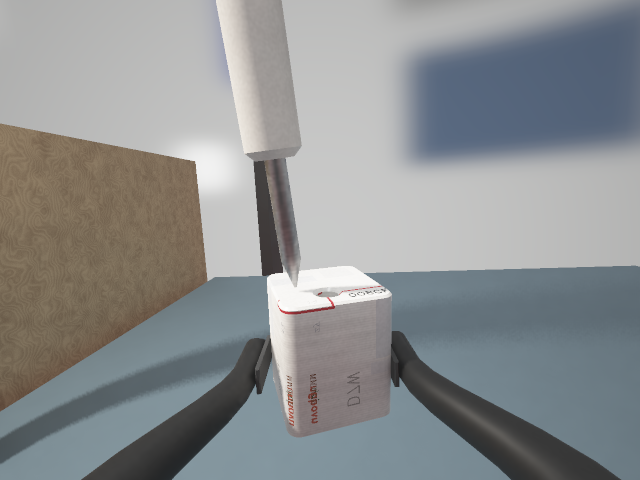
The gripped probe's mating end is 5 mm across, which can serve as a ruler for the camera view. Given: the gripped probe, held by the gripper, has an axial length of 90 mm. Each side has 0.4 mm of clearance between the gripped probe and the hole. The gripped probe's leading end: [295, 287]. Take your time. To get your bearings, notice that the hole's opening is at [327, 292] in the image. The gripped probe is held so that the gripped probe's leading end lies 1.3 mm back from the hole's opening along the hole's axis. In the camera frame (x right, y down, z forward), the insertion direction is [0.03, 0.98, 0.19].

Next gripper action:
Tilt the gripped probe's rear end 6° to the right and 5° further from the camera, pivoting on its leading end. Move the gripped probe 8.1 mm to the right and 1.3 mm nearer to the camera. Then guide it straight in.
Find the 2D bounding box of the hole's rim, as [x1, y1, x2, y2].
[315, 288, 338, 296]
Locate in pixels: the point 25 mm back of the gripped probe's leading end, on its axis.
[279, 190]
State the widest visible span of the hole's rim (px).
23
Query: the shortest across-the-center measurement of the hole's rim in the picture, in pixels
8
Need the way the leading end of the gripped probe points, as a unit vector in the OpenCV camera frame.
[0.13, 0.95, 0.27]
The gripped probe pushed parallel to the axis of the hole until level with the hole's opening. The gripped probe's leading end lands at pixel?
[295, 291]
